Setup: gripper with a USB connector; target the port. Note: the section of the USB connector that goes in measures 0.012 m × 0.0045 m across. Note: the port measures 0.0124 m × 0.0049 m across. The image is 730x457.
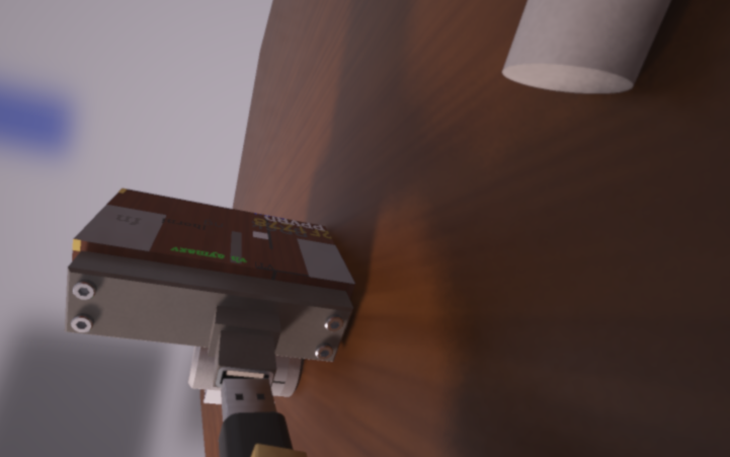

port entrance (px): (244, 379)
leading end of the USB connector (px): (245, 384)
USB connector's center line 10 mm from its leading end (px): (250, 419)
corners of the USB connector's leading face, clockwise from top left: (223, 377), (269, 377), (265, 390), (220, 391)
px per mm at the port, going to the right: 3.9
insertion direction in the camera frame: [-0.12, -0.38, 0.92]
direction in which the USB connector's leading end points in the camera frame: [-0.23, -0.39, 0.89]
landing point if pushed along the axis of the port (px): (245, 379)
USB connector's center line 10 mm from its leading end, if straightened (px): (245, 419)

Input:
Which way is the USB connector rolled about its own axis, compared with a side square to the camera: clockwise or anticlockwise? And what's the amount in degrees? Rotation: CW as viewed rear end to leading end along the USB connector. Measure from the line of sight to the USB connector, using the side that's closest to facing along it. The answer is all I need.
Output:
18° clockwise

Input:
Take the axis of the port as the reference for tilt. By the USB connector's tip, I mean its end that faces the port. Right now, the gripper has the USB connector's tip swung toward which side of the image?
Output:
Left

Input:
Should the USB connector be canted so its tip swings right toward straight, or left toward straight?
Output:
Right

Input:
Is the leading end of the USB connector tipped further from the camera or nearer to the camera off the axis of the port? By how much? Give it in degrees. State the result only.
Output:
1° nearer

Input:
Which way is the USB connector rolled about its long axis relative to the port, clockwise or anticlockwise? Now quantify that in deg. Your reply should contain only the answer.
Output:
0°
